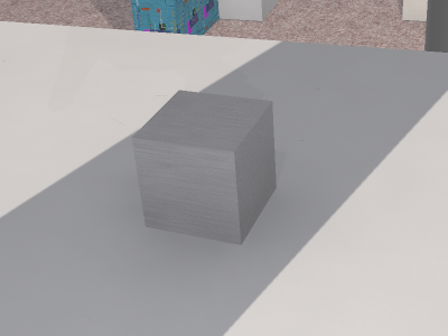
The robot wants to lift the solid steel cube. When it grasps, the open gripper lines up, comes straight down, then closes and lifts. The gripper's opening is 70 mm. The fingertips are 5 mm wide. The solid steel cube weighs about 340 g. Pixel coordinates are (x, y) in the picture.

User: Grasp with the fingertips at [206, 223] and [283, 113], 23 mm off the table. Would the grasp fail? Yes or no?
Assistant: No
